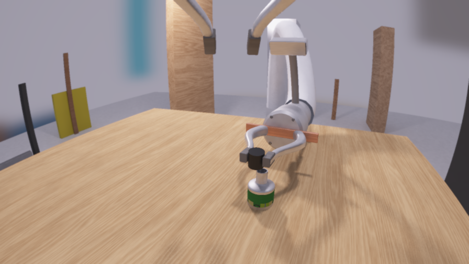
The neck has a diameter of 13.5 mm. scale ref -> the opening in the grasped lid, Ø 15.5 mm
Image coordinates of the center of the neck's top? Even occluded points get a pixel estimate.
(262, 170)

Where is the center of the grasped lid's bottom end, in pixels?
(255, 165)

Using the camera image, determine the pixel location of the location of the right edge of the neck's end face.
(268, 170)

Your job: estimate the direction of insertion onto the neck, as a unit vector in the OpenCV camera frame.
[0.01, 0.94, 0.33]

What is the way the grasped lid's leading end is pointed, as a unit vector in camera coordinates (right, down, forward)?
[0.01, 0.90, 0.44]

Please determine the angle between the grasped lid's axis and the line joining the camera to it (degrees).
55

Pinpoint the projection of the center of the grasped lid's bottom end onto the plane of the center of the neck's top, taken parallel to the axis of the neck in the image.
(255, 170)

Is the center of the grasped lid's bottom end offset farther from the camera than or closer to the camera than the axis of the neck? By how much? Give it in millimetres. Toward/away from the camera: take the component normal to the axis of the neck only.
Hard to tell from this view: somewhere between 9.0 mm closer and 2.0 mm farther. A closer look or another angle would help.

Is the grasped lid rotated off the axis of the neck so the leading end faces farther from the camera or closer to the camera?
Farther

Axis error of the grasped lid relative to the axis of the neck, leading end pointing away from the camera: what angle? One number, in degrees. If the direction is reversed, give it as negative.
+7

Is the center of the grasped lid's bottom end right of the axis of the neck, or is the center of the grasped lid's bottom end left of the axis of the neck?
Left

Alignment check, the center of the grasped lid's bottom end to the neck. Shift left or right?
Right
